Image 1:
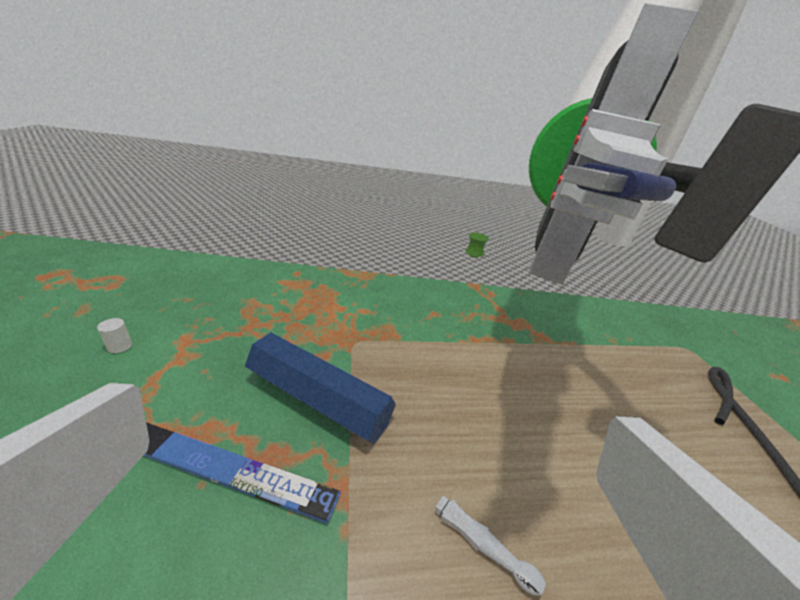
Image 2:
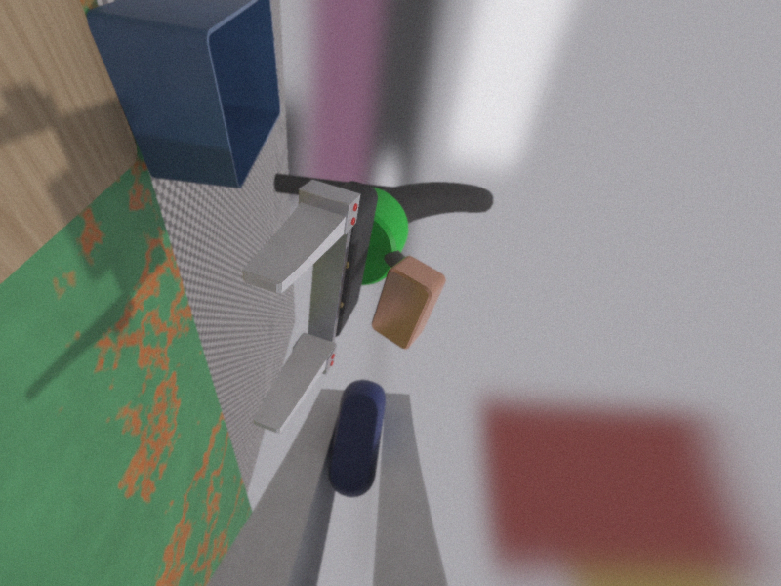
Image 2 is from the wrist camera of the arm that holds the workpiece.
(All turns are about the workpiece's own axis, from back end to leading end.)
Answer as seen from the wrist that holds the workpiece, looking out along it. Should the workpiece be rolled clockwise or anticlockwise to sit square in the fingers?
anticlockwise

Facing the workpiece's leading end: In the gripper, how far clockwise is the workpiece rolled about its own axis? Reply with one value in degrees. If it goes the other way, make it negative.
-4.3

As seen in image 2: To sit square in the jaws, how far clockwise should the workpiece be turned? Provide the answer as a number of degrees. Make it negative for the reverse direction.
-4.3
